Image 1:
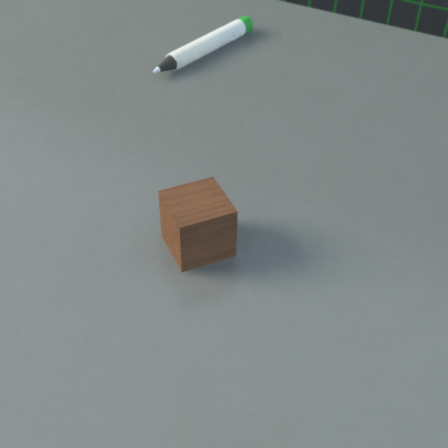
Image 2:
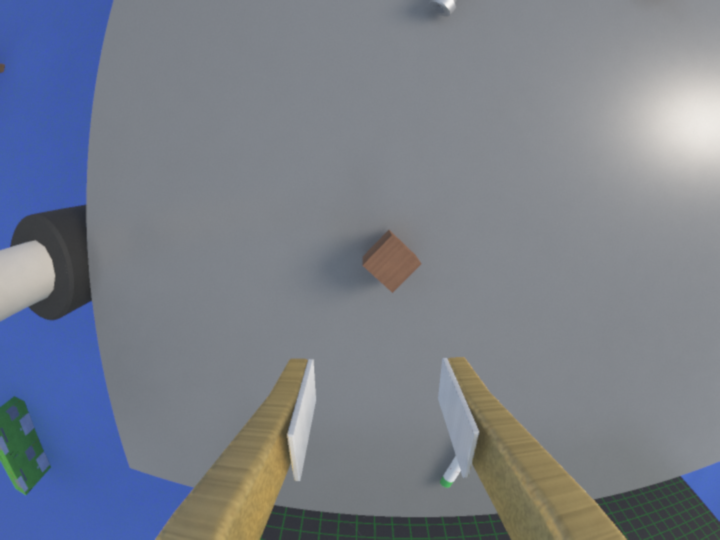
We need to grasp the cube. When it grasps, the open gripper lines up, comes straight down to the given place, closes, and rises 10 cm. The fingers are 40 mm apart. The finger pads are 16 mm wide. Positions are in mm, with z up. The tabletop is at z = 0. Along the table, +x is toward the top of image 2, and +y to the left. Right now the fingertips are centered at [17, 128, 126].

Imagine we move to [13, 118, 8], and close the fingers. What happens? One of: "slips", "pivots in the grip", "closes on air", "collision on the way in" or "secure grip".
slips

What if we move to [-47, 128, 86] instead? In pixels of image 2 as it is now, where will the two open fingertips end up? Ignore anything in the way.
[331, 446] and [412, 445]

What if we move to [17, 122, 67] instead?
[342, 313] and [427, 313]
